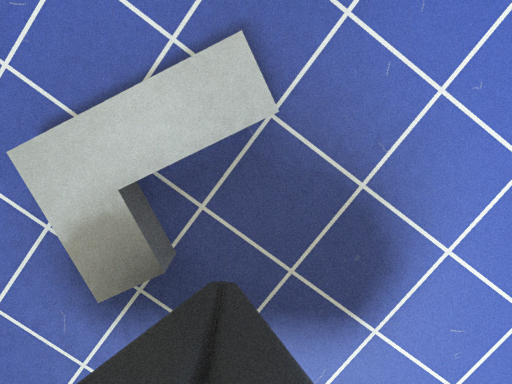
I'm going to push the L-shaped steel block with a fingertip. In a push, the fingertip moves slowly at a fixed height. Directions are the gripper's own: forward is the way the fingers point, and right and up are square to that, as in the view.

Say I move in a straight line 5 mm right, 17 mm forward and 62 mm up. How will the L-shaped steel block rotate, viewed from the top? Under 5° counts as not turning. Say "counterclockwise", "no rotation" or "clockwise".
counterclockwise

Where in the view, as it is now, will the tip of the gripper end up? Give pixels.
(246, 94)

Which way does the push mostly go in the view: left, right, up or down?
up

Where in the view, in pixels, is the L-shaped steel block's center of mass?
(139, 161)
